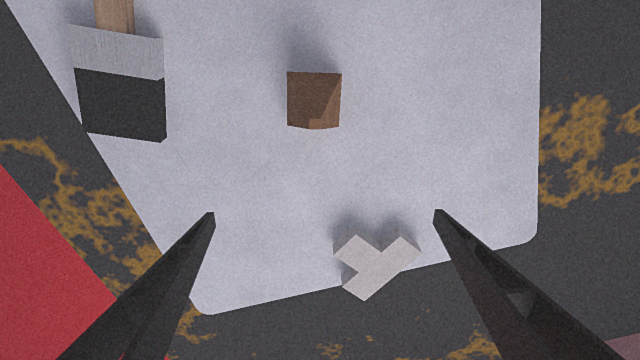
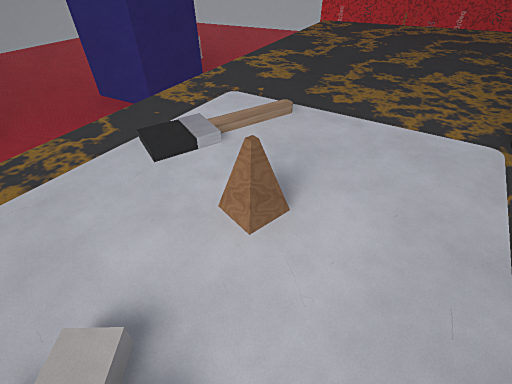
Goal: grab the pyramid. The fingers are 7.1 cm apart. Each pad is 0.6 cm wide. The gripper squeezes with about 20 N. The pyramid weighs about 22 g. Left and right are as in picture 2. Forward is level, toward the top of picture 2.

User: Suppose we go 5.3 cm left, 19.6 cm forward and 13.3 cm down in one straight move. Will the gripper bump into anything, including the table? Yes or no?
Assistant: No
